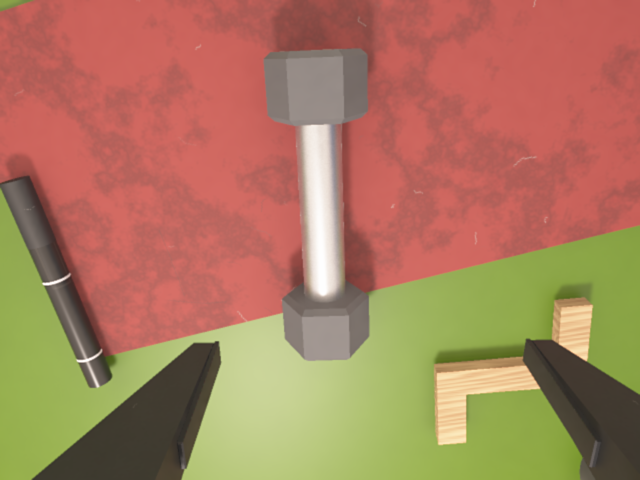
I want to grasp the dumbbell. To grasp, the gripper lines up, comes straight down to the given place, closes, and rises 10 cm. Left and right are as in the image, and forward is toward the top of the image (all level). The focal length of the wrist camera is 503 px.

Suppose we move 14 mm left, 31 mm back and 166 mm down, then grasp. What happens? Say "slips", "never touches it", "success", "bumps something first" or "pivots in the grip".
success
